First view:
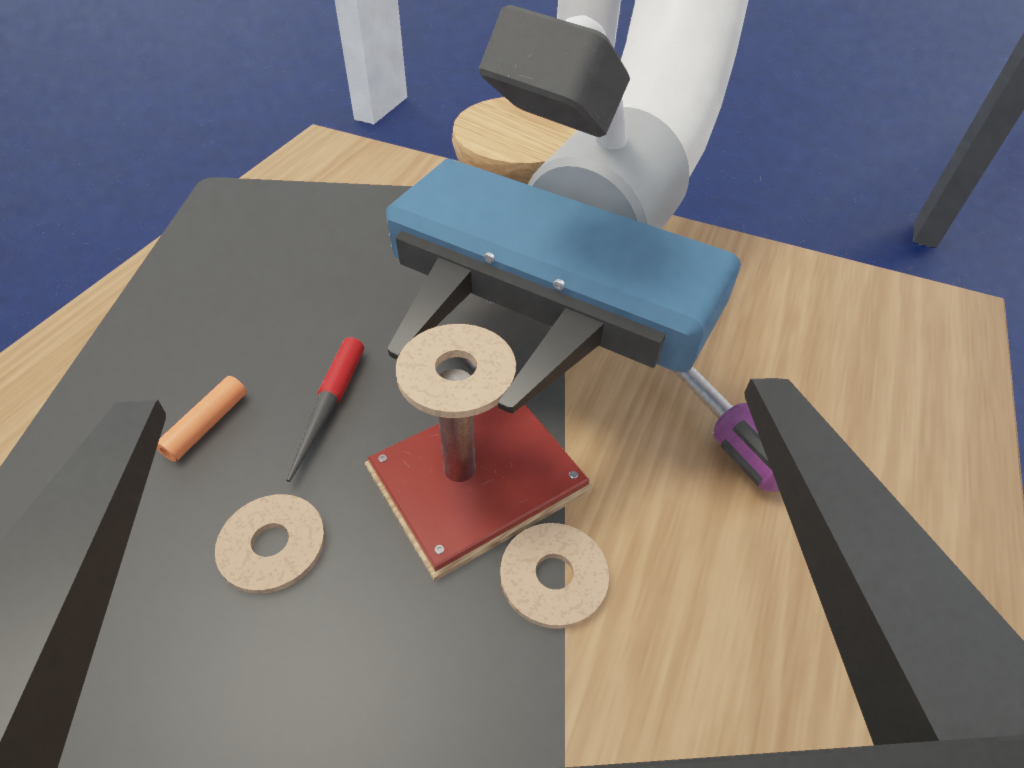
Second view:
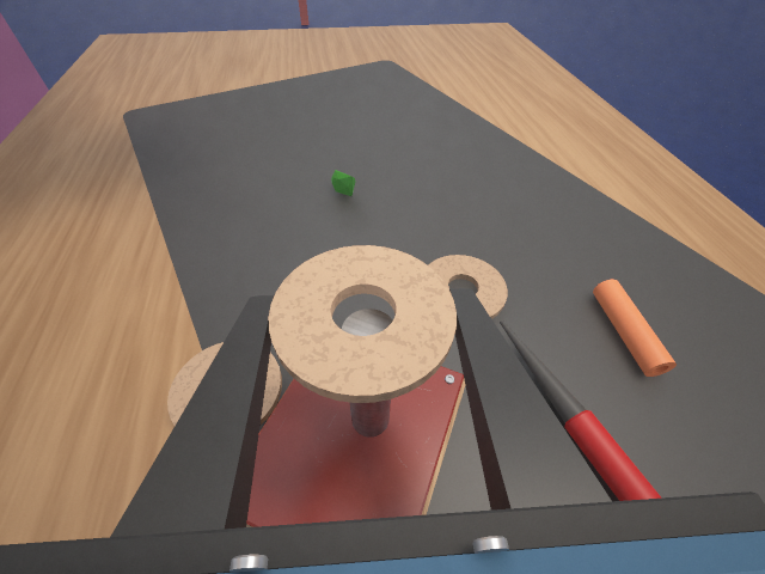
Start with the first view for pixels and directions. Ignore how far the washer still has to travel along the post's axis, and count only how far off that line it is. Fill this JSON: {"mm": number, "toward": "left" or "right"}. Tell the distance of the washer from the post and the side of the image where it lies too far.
{"mm": 1.3, "toward": "right"}
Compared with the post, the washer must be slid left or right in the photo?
Left
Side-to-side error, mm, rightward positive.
1.3 mm
